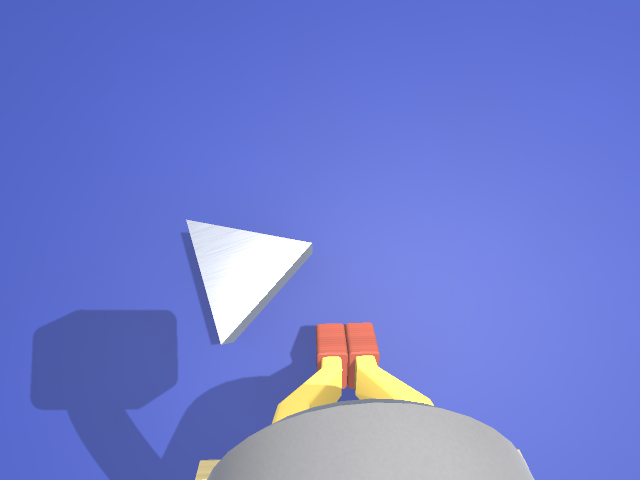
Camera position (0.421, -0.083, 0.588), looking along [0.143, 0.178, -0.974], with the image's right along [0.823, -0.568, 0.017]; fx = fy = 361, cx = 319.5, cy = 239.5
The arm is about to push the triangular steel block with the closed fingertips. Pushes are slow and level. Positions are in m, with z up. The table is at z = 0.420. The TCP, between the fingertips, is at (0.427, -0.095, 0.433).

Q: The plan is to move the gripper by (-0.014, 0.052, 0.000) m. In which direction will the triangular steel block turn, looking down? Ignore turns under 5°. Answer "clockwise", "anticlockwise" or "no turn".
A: anticlockwise

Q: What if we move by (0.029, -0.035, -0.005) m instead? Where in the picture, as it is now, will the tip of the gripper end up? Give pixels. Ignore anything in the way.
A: (447, 369)

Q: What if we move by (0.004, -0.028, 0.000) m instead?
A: (392, 394)

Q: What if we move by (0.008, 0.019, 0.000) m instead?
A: (333, 291)

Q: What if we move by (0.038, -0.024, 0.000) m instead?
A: (450, 336)
